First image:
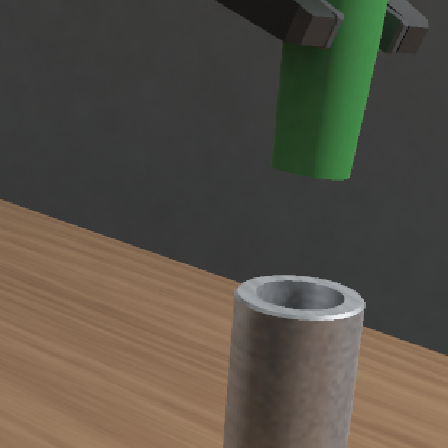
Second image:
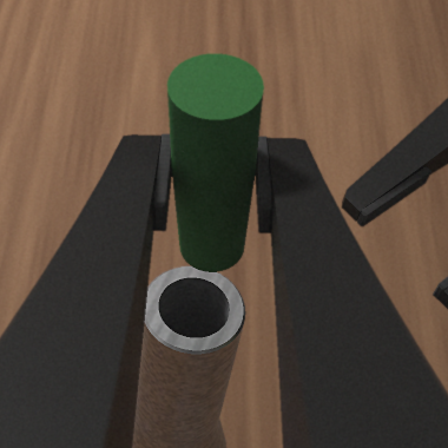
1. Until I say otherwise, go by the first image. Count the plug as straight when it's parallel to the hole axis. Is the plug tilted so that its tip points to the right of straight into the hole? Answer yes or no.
no

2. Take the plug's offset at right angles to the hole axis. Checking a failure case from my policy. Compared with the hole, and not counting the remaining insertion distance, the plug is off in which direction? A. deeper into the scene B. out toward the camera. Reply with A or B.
B

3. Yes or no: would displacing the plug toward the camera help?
No

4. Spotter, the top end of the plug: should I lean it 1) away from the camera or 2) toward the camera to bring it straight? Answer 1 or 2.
2

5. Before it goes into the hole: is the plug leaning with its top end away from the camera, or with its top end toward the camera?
away

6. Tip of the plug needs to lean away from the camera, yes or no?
Yes
